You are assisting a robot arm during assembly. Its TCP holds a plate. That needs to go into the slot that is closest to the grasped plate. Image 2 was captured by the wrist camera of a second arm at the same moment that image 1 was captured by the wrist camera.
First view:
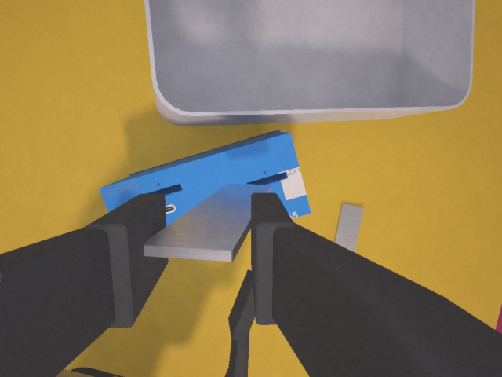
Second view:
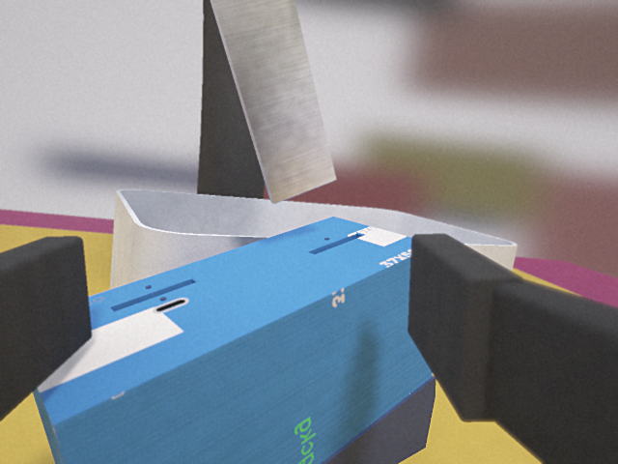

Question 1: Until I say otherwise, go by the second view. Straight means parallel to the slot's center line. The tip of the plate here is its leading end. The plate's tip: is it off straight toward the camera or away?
Away, by 5°.
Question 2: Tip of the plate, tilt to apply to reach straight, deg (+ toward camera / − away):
5°
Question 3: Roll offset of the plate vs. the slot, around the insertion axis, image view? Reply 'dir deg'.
cw 16
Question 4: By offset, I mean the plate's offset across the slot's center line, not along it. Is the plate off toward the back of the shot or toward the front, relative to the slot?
Toward the front
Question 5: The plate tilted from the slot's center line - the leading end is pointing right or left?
Right
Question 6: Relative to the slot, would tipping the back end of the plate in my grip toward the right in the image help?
Yes
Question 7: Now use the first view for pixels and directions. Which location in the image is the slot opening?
(266, 180)
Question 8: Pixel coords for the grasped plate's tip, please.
(249, 186)
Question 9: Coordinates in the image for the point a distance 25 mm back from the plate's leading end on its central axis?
(240, 195)
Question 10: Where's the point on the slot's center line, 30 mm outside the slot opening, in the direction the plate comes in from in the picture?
(271, 189)
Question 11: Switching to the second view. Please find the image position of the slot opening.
(336, 242)
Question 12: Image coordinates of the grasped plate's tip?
(304, 191)
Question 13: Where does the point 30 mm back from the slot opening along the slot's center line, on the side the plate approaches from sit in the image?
(333, 165)
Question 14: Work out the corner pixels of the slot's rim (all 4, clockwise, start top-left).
(307, 250), (356, 232), (364, 234), (314, 253)
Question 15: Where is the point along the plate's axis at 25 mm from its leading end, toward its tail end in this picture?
(286, 123)
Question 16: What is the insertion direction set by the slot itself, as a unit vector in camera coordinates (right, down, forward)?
[0.06, 0.94, 0.32]
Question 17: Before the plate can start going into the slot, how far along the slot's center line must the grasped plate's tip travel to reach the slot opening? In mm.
22.4 mm
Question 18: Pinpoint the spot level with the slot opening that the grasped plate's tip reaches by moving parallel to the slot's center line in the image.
(308, 248)
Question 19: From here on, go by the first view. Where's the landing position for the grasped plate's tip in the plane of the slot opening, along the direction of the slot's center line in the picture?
(248, 180)
